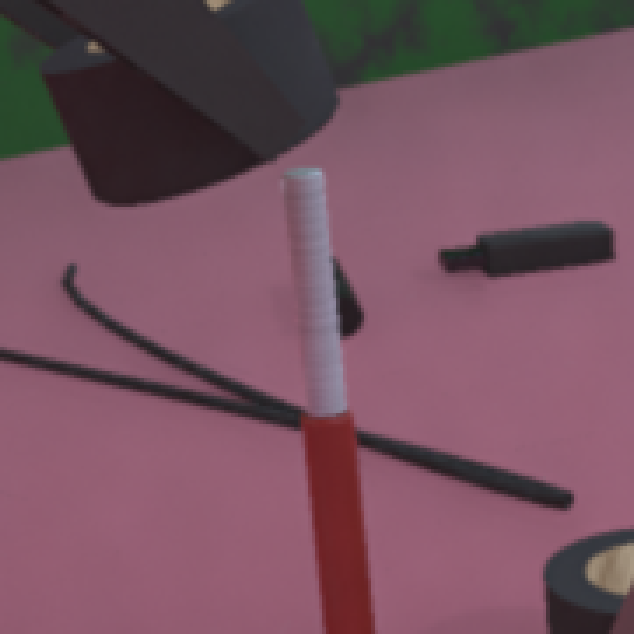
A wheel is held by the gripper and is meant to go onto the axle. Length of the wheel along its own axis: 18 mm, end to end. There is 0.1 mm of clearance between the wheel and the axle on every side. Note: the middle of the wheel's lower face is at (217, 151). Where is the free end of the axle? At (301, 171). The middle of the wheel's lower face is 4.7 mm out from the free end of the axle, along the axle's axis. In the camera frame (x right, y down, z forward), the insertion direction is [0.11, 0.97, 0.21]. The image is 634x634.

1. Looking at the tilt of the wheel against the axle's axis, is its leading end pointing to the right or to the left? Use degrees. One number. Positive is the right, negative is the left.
15

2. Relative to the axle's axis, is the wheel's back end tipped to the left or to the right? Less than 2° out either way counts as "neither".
Left

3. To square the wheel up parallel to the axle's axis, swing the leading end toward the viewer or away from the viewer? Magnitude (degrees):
4° toward

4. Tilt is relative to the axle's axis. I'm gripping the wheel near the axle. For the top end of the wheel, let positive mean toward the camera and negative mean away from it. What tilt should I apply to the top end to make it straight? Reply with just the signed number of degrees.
-4

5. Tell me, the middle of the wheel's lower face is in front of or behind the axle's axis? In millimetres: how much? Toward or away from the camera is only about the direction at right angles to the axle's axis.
Can't tell exactly from this view: probably between 10 mm in front and 1 mm behind. A closer look or another angle would help.

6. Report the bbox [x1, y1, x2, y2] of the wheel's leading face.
[94, 96, 341, 209]

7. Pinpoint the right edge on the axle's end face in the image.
(322, 169)

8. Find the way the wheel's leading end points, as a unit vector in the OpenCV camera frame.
[0.35, 0.89, 0.28]

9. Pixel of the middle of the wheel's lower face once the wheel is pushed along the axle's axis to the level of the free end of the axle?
(221, 187)
